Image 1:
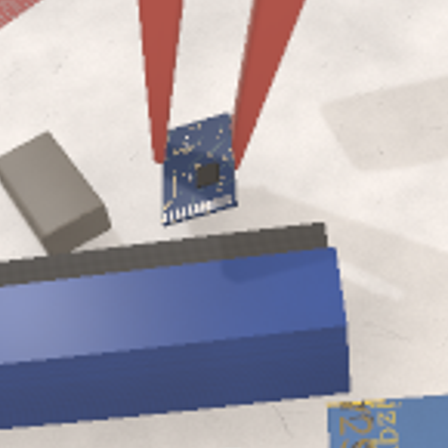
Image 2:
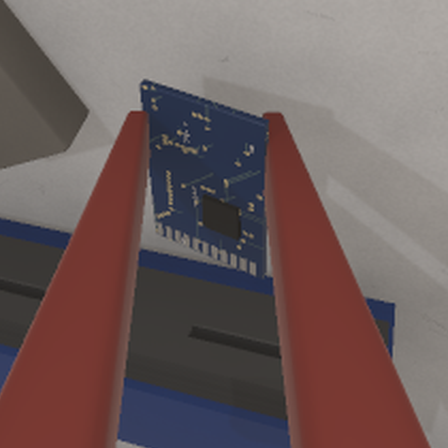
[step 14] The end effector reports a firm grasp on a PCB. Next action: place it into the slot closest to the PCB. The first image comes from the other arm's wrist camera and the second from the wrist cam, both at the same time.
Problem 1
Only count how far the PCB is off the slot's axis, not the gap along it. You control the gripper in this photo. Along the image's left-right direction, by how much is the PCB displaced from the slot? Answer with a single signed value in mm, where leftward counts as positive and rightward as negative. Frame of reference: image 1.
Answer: +8 mm
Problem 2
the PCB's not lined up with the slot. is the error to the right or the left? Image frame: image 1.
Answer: to the left
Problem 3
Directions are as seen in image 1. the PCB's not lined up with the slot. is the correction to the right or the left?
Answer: to the right
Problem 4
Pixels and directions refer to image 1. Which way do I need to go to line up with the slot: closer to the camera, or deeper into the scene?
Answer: Closer to the camera.
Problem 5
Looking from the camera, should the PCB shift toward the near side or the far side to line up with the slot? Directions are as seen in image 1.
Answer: Near side
